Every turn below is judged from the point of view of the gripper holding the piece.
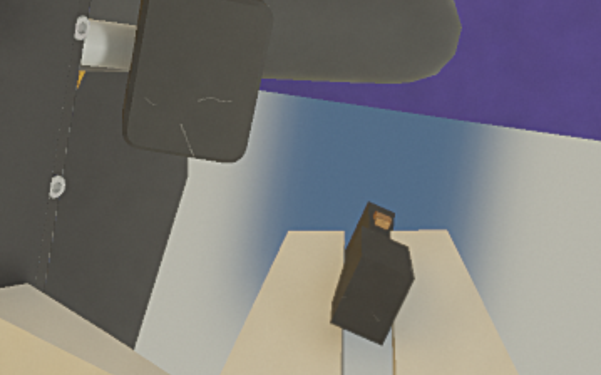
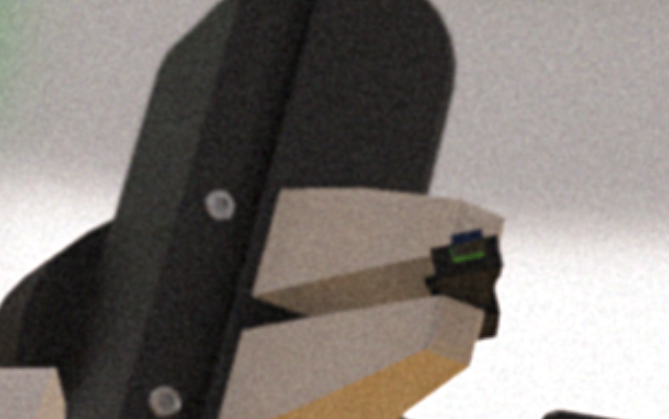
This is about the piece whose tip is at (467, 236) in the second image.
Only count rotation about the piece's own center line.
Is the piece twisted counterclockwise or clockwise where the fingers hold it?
Clockwise
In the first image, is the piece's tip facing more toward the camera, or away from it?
Away
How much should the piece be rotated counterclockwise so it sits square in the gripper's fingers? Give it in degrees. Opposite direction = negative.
+25
